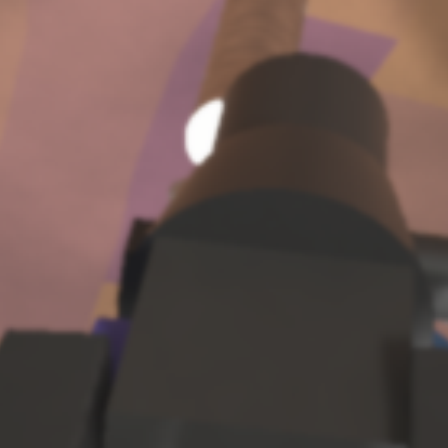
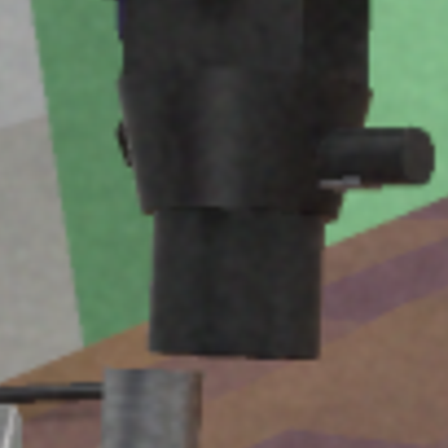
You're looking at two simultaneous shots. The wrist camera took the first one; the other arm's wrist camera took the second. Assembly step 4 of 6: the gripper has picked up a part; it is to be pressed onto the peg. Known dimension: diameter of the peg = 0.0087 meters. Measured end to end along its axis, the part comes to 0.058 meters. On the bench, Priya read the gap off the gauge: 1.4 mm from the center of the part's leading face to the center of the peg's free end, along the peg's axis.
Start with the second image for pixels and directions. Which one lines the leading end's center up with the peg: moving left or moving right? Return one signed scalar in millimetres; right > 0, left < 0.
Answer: -6.9
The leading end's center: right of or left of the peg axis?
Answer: right
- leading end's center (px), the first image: (303, 124)
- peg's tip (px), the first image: (236, 141)
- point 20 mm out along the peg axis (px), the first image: (201, 299)
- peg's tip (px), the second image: (153, 369)
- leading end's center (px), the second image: (233, 357)
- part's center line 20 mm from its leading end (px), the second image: (242, 130)
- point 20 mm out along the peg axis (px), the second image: (164, 142)
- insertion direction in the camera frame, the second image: [-0.04, 0.99, -0.12]
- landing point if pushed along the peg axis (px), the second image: (232, 373)
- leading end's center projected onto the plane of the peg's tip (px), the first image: (305, 115)
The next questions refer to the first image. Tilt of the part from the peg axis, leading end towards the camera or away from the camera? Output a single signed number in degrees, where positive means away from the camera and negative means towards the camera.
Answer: 0
